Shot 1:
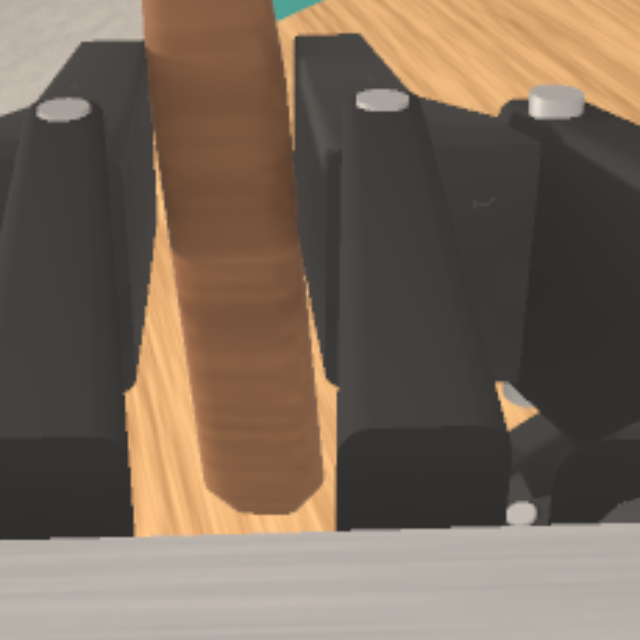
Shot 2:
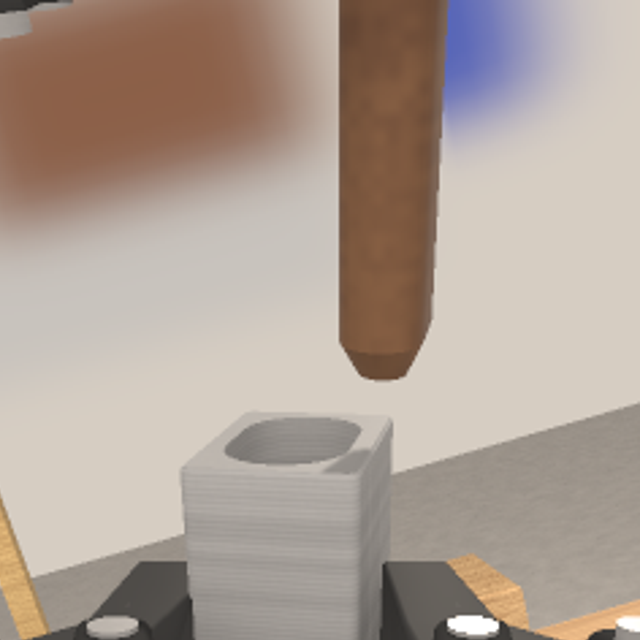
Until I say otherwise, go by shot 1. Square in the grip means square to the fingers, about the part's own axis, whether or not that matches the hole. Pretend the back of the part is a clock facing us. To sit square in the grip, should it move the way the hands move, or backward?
It should move backward, 12°.

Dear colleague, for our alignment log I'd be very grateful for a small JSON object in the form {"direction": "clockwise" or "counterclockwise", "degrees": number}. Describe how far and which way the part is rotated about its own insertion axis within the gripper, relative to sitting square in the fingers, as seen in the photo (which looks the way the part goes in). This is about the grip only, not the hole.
{"direction": "clockwise", "degrees": 12}

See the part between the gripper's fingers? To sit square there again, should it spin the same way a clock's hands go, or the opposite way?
It should spin the opposite way to a clock's hands, by 12°.

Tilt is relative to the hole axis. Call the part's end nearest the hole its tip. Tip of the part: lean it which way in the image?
Right

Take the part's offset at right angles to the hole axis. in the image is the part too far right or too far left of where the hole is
too far left

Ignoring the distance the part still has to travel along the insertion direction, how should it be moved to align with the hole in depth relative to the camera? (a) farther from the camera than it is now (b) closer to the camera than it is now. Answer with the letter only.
b
